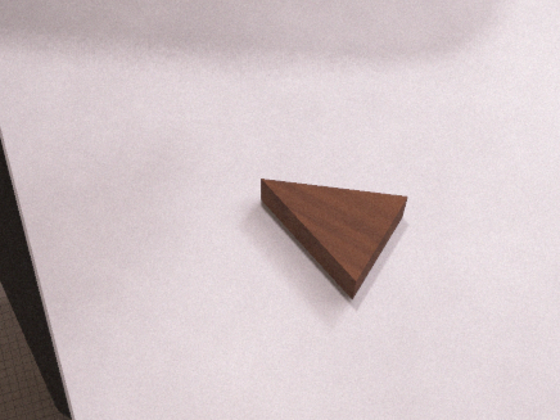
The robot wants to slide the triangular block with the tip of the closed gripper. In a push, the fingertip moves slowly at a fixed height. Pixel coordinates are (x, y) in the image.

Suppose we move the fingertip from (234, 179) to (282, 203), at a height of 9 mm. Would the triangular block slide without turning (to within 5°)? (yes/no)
yes

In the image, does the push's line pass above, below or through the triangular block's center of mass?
Through it

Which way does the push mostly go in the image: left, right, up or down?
right
